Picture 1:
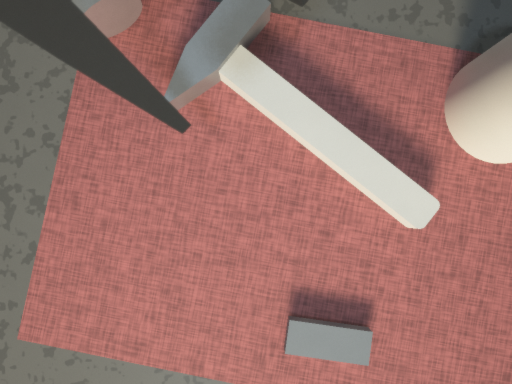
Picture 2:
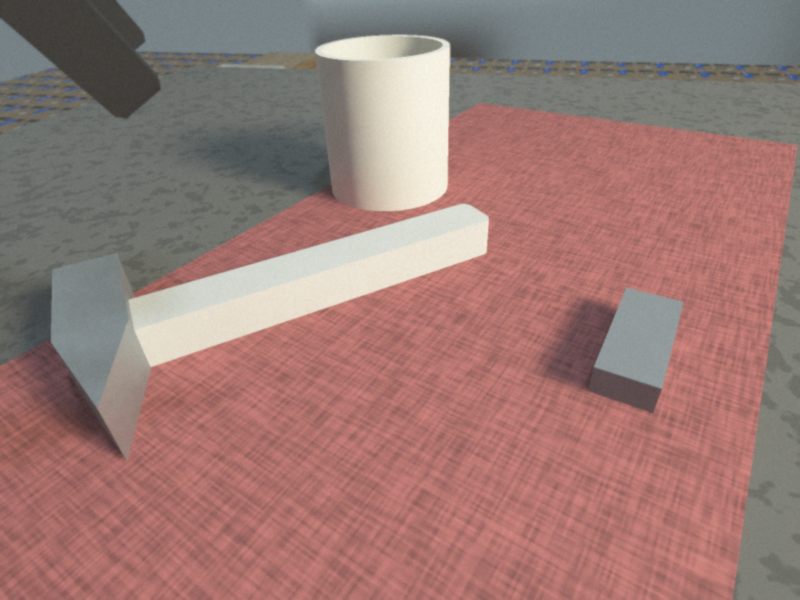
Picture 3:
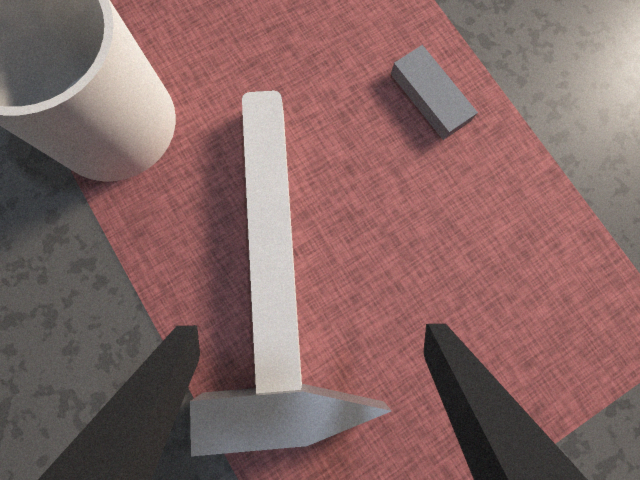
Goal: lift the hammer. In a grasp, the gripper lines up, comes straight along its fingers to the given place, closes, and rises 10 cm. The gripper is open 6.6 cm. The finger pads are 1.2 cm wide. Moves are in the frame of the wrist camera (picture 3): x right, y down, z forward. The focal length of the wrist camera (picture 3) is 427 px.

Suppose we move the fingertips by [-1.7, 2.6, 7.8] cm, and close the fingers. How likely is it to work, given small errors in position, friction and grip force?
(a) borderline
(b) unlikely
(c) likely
a

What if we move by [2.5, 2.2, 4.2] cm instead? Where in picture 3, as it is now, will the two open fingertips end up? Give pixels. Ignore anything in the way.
[293, 371] and [462, 370]

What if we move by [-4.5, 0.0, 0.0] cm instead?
[44, 339] and [271, 338]

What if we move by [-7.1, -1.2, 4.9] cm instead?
[56, 283] and [220, 282]

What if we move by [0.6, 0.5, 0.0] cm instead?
[218, 357] and [444, 355]
